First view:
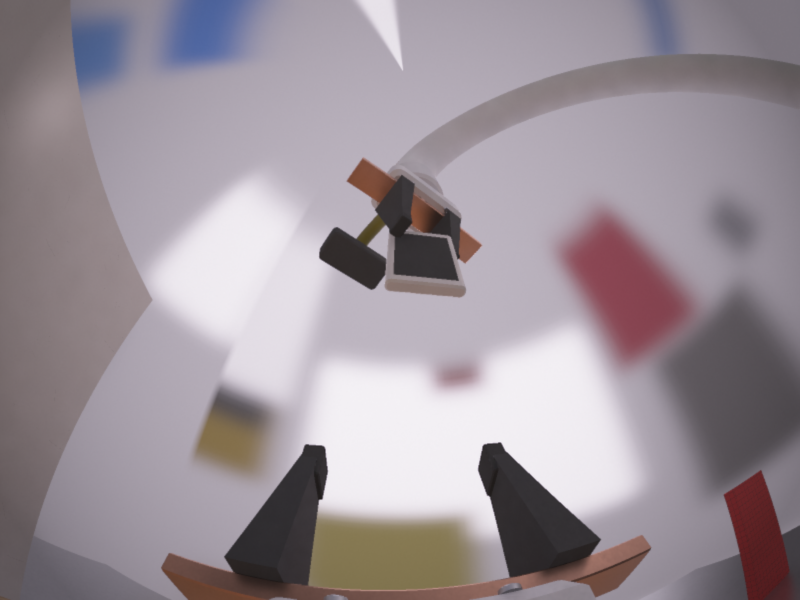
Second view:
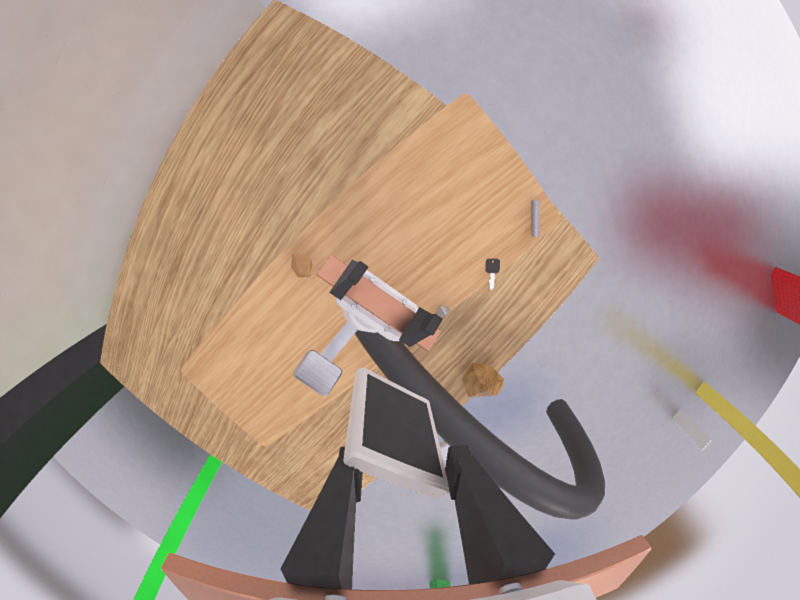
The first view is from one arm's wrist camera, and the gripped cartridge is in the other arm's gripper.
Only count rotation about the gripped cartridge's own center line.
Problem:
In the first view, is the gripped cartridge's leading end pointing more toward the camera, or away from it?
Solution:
Toward

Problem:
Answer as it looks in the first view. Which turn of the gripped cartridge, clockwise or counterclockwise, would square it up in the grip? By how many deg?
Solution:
Clockwise, 31°

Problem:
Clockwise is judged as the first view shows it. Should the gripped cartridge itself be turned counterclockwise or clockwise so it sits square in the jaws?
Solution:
Clockwise

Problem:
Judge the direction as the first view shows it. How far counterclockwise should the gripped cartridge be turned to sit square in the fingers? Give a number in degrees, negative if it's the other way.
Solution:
-31
